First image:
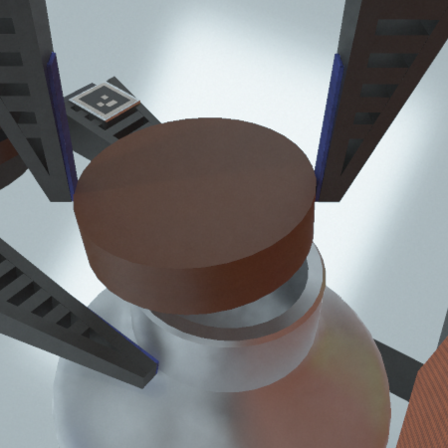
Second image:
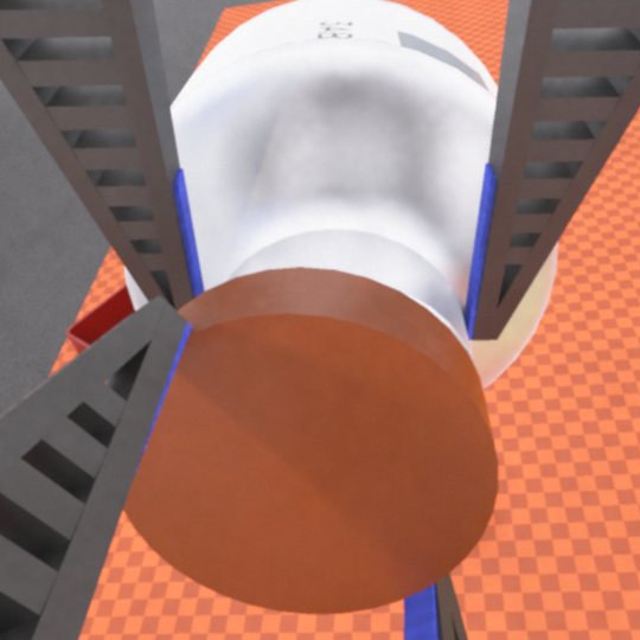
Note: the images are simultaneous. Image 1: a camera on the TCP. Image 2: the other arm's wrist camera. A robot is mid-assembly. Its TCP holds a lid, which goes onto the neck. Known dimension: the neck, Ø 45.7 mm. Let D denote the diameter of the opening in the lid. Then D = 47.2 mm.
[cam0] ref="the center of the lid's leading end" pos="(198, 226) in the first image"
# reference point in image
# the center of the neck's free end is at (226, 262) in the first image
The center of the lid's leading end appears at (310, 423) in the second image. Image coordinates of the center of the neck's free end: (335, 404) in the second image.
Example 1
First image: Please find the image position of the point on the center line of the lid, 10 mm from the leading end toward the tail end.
(194, 190)

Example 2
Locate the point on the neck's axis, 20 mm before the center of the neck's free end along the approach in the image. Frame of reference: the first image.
(229, 194)

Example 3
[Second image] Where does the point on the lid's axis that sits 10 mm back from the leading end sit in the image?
(303, 470)

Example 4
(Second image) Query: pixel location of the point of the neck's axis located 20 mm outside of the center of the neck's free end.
(333, 501)

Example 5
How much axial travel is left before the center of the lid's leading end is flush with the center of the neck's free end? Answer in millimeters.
11 mm

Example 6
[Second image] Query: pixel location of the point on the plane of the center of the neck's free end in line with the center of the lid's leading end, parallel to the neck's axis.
(313, 377)

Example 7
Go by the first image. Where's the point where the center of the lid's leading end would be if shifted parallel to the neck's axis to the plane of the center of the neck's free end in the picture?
(198, 260)

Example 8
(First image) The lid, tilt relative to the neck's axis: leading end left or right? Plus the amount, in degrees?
5° right

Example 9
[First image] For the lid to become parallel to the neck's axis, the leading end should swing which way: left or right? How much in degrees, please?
5° left

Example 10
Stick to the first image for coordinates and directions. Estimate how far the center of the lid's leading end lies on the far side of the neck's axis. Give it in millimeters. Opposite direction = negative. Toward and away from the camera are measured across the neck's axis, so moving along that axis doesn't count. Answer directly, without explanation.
0
